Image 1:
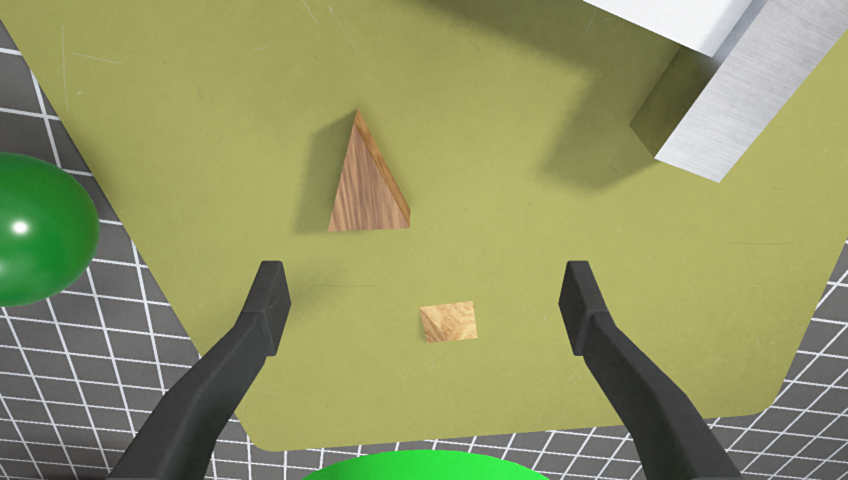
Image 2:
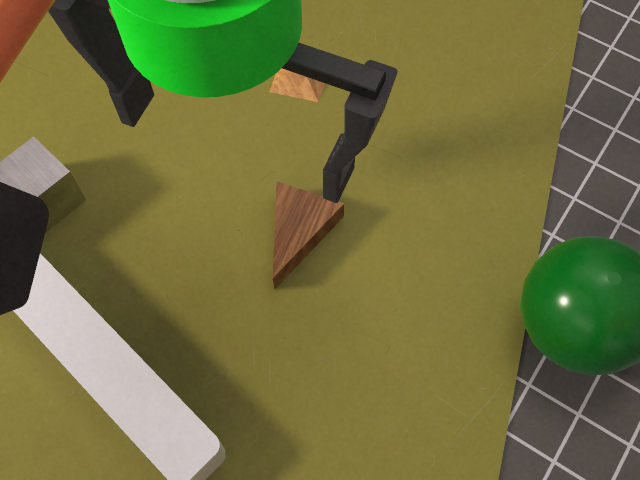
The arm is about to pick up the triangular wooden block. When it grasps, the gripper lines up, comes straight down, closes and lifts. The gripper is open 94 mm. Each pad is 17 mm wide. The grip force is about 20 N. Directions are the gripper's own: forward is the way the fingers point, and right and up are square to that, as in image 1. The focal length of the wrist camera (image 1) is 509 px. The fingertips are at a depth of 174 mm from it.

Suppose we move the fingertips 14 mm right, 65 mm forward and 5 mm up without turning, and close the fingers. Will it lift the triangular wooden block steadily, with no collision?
No.

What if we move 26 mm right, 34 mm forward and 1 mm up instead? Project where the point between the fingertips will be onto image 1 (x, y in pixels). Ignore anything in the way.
(489, 224)

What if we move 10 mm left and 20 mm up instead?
(394, 236)

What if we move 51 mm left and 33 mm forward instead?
(295, 227)
